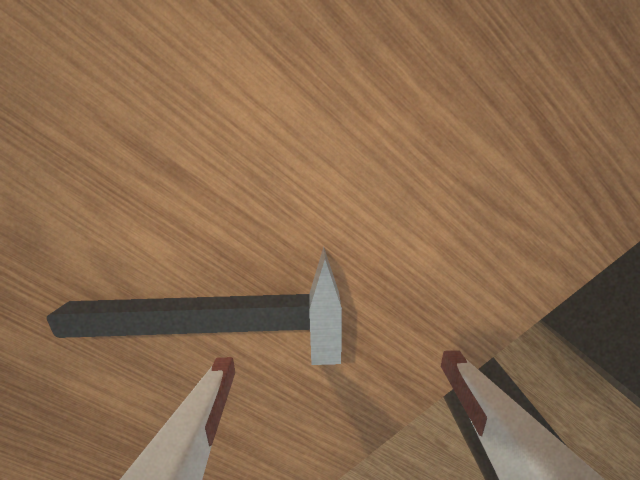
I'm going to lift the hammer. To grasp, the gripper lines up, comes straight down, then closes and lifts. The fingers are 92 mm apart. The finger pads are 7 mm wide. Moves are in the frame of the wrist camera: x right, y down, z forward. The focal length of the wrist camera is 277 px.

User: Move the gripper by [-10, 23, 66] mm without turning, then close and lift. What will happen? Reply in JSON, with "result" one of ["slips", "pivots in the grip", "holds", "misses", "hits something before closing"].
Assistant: {"result": "holds"}

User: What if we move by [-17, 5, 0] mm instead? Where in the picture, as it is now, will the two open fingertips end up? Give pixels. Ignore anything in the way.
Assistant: [195, 375] and [403, 368]

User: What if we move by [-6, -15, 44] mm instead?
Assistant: [248, 306] and [400, 302]
